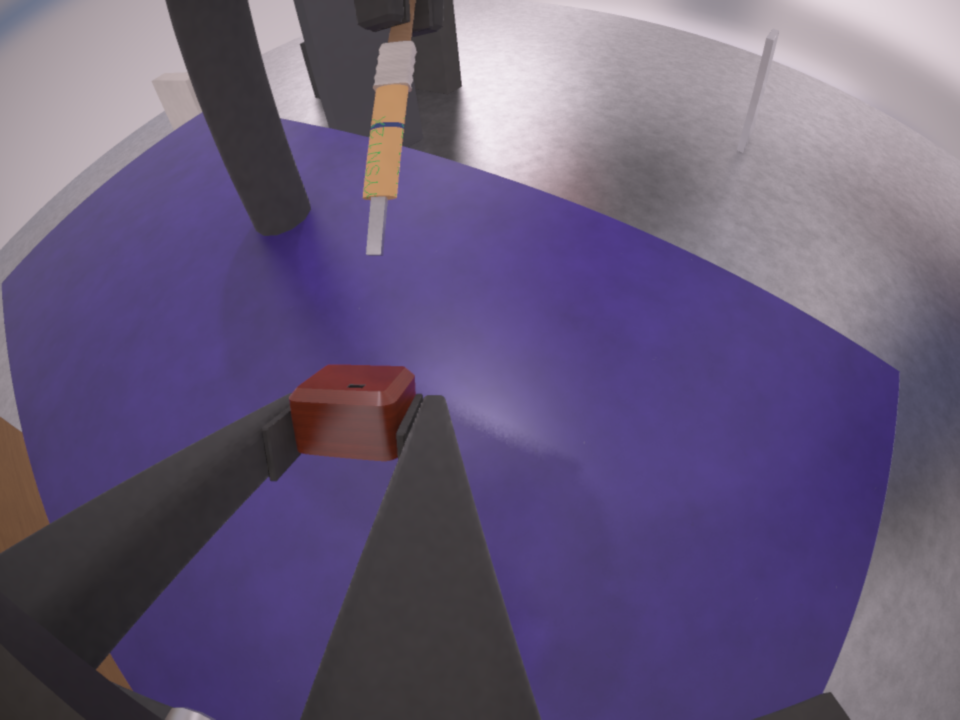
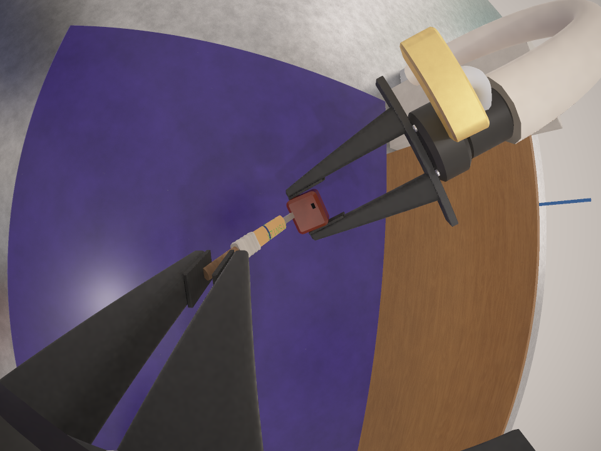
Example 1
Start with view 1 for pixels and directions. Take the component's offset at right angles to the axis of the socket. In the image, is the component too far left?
No
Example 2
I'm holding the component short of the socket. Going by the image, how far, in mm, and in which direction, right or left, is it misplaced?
6.6 mm, right
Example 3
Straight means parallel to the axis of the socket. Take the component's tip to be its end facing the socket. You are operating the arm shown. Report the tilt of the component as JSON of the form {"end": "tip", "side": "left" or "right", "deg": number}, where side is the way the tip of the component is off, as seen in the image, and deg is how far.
{"end": "tip", "side": "left", "deg": 7}
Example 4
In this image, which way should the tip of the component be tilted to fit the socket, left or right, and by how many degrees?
Right, 7 degrees
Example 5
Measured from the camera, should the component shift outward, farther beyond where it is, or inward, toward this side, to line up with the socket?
Inward
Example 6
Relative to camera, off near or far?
Far
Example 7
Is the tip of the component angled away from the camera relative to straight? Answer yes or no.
no
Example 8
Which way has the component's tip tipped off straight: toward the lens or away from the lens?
Toward the lens, by 13°.
